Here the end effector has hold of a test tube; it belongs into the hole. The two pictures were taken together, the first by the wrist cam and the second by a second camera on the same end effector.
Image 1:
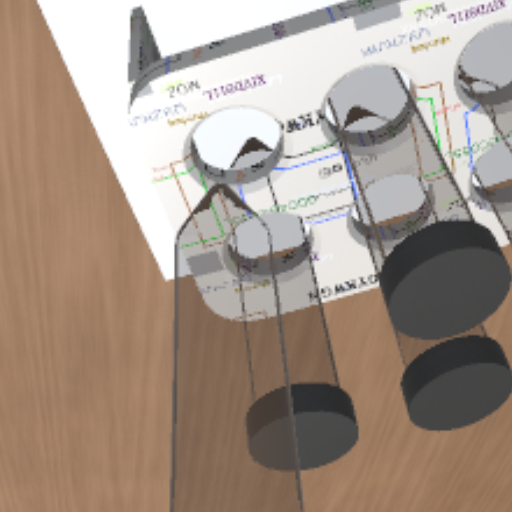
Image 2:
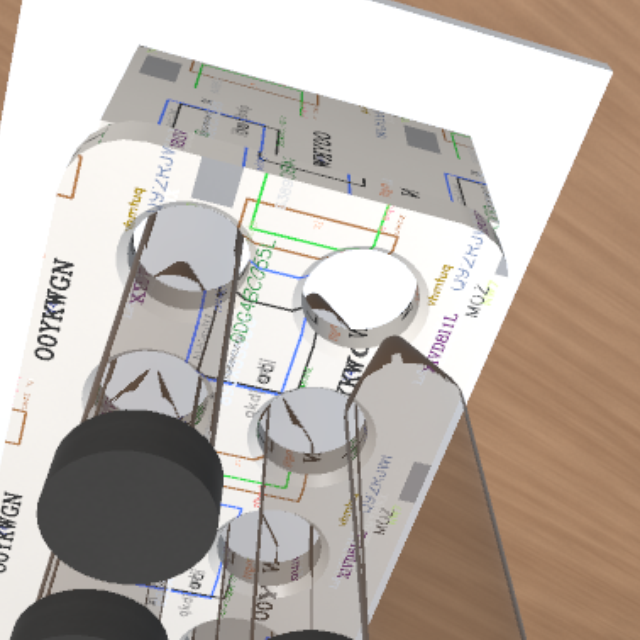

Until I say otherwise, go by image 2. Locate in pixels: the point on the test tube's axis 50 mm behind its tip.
[437, 605]

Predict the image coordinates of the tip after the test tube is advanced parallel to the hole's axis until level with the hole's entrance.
[387, 289]

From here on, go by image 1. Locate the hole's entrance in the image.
[238, 152]

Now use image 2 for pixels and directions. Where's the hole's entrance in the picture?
[361, 305]

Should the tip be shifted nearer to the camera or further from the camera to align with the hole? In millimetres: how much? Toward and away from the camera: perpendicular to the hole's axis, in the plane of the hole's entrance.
further, 3 mm

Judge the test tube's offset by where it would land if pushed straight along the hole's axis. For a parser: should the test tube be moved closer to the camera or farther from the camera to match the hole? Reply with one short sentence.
It should be moved farther from the camera.

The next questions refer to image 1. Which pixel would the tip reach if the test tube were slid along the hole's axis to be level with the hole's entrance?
[214, 145]

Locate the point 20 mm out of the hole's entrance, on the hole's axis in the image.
[247, 208]

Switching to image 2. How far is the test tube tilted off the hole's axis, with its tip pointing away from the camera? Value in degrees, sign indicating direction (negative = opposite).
1

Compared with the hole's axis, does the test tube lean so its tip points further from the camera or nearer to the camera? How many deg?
further, 1°

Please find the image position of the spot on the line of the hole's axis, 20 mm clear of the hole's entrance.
[365, 376]

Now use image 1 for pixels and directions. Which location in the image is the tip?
[219, 192]

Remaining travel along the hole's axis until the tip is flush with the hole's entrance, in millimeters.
17 mm

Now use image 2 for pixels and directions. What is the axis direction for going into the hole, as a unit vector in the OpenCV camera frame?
[-0.04, -0.41, 0.91]

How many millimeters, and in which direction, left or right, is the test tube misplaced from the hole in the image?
5 mm, right

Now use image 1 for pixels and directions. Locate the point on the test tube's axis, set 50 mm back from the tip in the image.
[230, 381]

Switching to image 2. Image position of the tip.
[393, 347]

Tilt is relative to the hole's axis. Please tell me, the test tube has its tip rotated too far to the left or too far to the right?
Too far to the left.

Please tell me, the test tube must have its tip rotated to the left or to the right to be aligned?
To the right.

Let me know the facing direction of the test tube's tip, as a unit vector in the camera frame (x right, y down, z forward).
[-0.08, -0.40, 0.91]
